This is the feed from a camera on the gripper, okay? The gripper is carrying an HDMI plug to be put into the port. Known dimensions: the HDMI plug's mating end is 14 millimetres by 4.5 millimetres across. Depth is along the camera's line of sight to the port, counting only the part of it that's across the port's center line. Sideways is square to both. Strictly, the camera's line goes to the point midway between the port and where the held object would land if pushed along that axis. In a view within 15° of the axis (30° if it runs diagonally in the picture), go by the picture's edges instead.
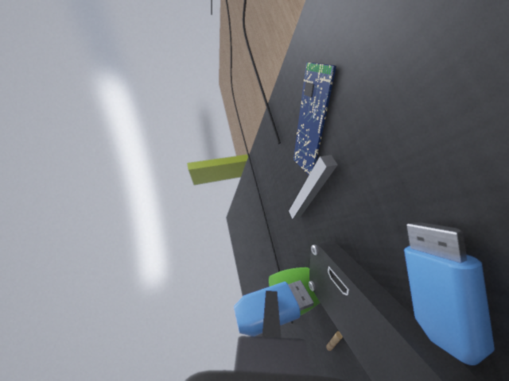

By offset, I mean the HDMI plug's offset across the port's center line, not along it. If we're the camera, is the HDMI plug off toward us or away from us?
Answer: away from us
